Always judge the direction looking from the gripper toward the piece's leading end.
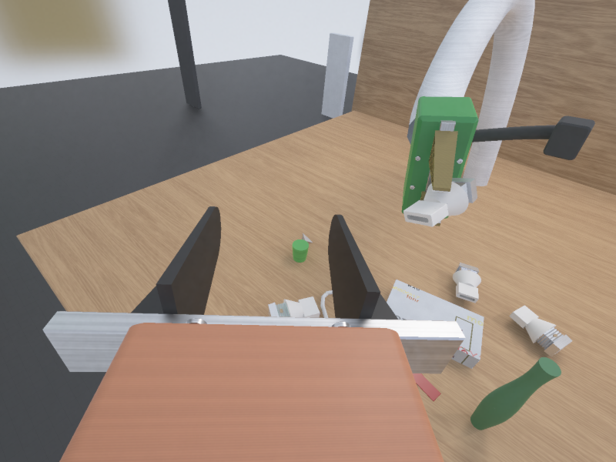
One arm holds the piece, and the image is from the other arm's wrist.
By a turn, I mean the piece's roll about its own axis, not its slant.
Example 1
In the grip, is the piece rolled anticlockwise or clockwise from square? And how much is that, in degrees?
clockwise, 22 degrees

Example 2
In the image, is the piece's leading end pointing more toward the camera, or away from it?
toward

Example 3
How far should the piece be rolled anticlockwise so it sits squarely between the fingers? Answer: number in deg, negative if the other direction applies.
22
